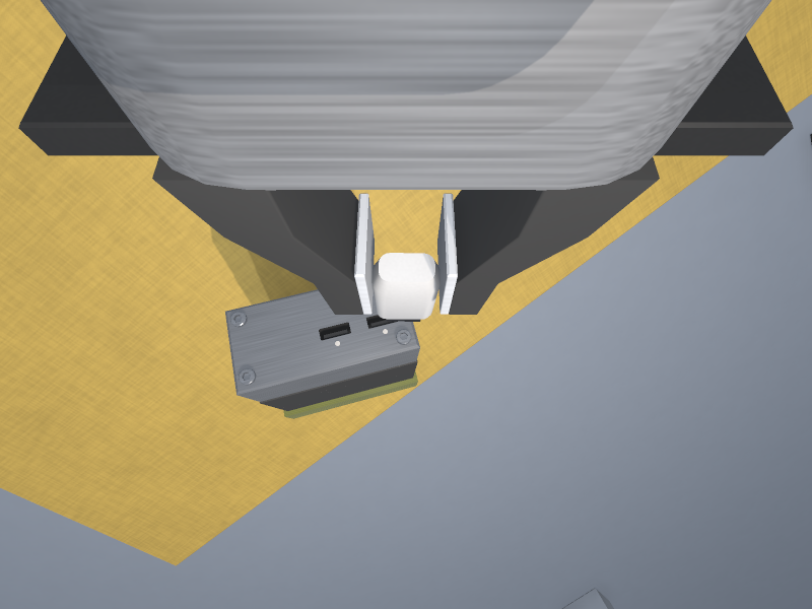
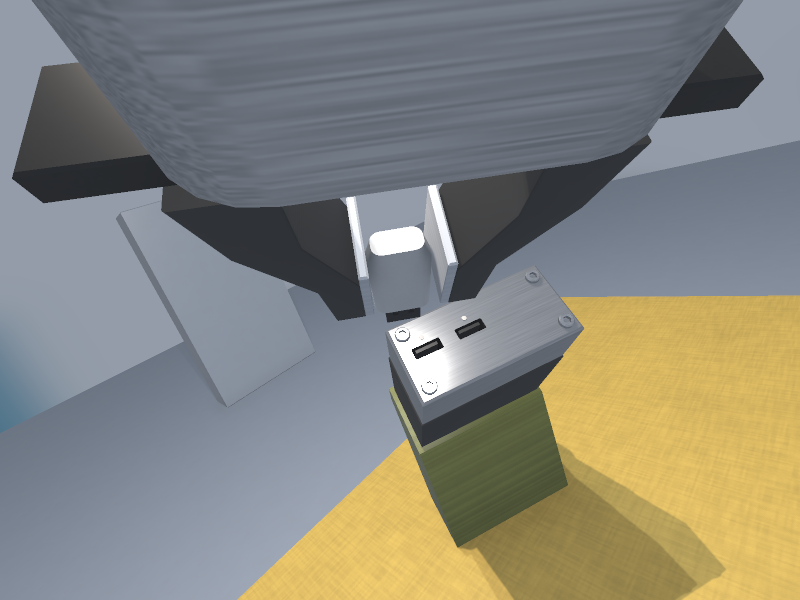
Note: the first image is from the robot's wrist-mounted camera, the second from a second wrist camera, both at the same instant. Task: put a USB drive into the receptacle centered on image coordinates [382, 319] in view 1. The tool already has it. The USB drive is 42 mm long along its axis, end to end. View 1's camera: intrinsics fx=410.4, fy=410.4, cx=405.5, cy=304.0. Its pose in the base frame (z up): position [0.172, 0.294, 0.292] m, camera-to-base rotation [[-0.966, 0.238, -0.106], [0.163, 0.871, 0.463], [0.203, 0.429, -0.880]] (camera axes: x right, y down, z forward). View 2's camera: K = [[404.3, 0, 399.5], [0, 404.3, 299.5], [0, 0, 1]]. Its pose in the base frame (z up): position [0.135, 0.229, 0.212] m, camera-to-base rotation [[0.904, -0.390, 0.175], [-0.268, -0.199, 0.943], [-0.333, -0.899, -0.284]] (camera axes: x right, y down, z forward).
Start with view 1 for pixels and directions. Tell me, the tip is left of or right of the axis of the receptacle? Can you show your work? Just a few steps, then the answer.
Tip at [403, 315], receptacle at [382, 319]
Gap along the axis ≈ 22.8 mm
Pushed straight in, it lands at [402, 331]
Its miss has a component of 19.9 px right
Scale that way ≈ 2.47 px/mm
Offset = 19.9 / 2.47 = 8.1 mm
So: right
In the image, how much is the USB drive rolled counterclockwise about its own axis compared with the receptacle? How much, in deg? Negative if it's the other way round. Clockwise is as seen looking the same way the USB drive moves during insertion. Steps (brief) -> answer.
Across its tip, its midline runs from [386, 315] to [420, 315]
Matched to the receptacle, that would run from [386, 319] to [419, 311]
So it's rolled about 15° clockwise
So: -15
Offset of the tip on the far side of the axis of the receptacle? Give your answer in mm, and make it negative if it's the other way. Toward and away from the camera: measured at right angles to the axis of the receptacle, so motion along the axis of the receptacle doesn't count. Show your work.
View 1: tip at [403, 315], receptacle at [382, 319]
View 2: tip at [402, 314], receptacle at [427, 348]
Let g be the gap along the axis, d the offset away from view 1's camera, and s the offset to the right in view 1
s ≈ 8.1 mm
In view 1 it looks 0.7 mm out along the axis: 0.28 g + 0.96 d - 0.08 s = 0.7
In view 2 it looks 11.5 mm out along the axis: 0.39 g - 0.89 d - 0.25 s = 11.5
Solving: g = 22.7 mm, d = -5.2 mm
So: -5.2
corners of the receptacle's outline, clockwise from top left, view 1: [365, 317], [395, 310], [398, 321], [368, 328]
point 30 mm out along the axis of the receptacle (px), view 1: [379, 294]
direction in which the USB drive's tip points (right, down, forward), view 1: [-0.03, 0.31, 0.95]
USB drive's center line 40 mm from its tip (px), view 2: [397, 245]
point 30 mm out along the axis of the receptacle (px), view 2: [428, 313]
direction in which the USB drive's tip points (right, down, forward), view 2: [0.04, 0.49, 0.87]
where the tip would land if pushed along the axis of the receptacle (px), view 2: [405, 340]
